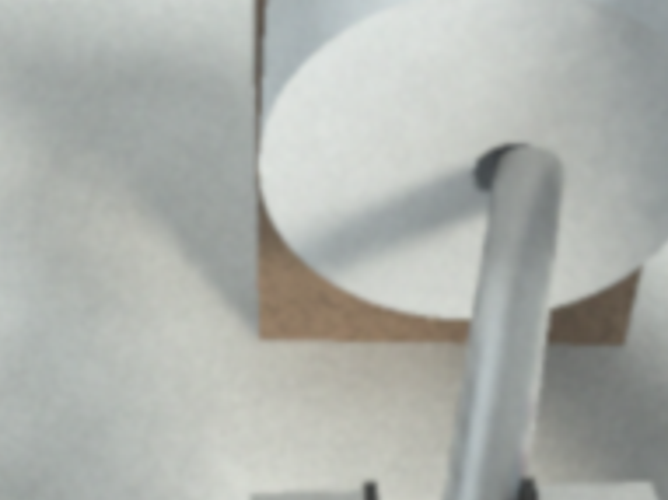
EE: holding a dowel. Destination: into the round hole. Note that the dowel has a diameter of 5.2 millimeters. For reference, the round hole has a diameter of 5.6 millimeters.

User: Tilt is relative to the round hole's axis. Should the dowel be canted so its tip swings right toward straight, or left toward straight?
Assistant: Left
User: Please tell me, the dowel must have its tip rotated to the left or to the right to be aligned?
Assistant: To the left.
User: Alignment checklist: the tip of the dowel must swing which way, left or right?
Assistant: left
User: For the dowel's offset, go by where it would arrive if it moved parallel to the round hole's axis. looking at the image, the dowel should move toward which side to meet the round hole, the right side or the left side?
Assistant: the left side
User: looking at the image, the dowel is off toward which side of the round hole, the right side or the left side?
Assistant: the right side
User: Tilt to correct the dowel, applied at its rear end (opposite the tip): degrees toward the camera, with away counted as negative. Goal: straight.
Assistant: -7°
